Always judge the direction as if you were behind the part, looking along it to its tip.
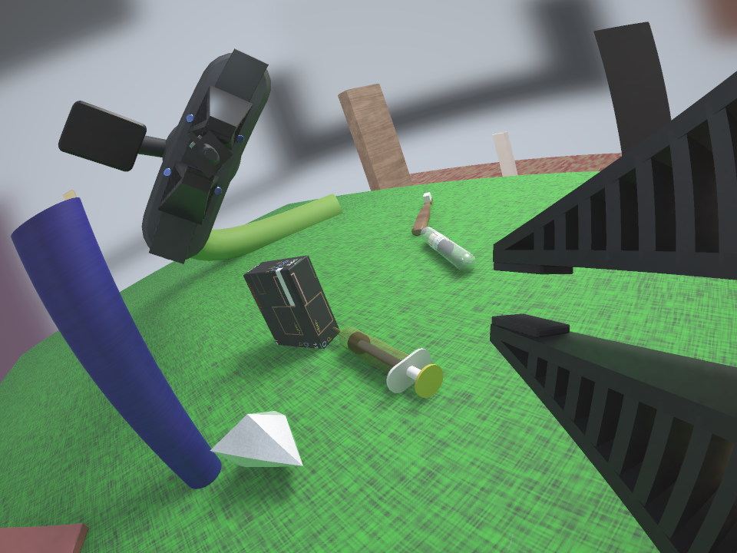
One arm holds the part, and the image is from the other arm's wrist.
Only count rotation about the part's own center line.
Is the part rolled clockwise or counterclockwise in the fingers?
Counterclockwise
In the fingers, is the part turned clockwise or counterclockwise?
Counterclockwise
